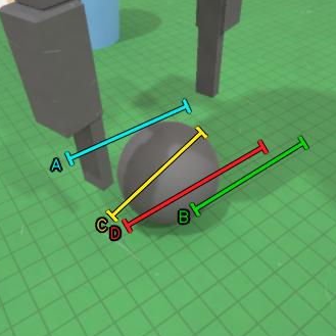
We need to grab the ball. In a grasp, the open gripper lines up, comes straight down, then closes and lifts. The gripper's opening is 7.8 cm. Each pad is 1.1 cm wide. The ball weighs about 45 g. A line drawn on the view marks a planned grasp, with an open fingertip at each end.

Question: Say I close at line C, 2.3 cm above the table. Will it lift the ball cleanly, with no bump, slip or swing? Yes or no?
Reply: Yes
